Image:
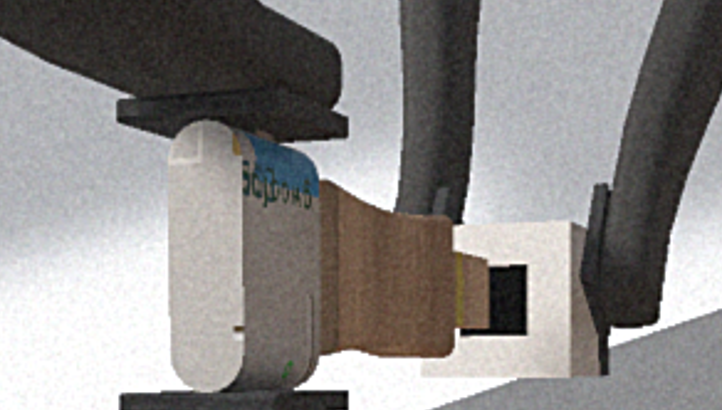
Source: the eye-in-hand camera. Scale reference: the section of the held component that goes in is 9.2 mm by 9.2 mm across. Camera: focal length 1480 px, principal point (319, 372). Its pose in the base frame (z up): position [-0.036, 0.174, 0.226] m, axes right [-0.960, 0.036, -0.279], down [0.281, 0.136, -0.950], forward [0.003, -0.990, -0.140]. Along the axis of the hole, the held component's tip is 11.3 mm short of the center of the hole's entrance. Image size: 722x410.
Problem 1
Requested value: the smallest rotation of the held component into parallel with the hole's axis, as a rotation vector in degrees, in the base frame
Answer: [0, 0, 0]
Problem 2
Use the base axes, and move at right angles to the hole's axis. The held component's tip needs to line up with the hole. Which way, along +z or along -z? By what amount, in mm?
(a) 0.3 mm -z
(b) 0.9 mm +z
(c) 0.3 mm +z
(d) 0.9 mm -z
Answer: d
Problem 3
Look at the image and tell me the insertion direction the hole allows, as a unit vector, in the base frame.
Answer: [-0.36, -0.91, -0.23]
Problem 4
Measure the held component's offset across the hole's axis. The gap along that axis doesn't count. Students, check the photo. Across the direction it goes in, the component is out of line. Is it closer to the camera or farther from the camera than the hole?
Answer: Farther
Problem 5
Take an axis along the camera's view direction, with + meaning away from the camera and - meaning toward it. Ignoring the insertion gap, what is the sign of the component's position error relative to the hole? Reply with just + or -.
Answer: +
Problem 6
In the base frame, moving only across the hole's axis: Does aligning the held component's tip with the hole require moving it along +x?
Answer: No
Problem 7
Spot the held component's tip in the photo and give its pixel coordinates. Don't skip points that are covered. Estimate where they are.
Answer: (455, 294)
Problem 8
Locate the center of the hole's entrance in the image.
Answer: (493, 300)
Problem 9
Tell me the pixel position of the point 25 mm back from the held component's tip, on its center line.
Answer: (396, 285)
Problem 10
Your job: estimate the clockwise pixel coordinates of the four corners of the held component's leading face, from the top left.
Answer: (424, 262), (487, 260), (487, 326), (424, 327)
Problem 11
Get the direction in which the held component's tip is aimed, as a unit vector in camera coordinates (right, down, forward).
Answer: [0.37, -0.01, 0.93]
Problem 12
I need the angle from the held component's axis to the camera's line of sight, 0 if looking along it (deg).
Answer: 17
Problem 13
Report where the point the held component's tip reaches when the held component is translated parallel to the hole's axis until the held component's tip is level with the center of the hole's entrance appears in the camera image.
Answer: (478, 297)
